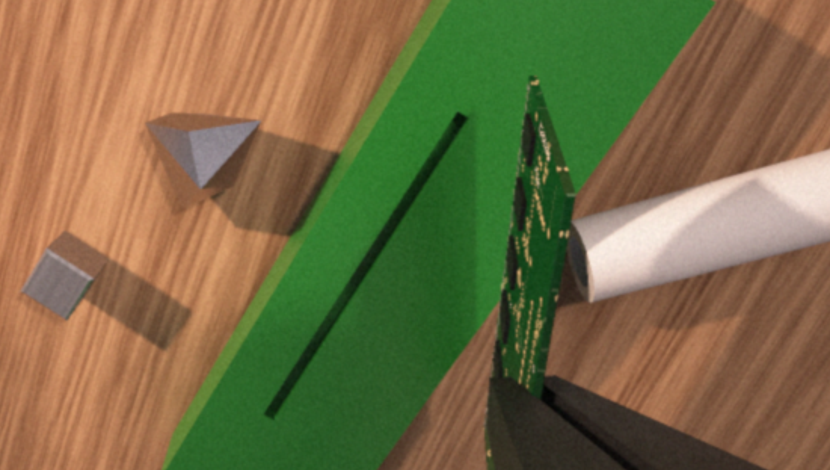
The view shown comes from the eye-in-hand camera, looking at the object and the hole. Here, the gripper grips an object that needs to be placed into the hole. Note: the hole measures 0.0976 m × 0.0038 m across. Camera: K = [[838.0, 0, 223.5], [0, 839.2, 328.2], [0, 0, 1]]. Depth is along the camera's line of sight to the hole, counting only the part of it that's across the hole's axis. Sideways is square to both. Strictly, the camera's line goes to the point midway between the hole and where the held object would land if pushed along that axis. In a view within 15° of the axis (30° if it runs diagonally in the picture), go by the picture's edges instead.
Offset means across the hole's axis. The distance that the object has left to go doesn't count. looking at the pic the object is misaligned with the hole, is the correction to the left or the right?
to the left
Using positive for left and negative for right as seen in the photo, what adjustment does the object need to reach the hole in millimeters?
+33.7 mm
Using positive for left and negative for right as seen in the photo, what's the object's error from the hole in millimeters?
-33.7 mm
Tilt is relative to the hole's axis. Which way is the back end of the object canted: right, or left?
It's canted left.
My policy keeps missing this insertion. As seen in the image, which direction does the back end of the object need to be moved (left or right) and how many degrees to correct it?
Right, 12 degrees
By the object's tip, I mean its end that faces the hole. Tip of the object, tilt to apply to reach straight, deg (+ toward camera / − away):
-7°
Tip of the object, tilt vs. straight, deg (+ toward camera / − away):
7°
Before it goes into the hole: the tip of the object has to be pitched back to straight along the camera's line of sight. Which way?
Away from the lens
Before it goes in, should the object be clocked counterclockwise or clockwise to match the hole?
clockwise
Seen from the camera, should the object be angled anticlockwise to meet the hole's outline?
No
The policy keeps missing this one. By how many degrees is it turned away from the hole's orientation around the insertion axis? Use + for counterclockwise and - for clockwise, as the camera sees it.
31°
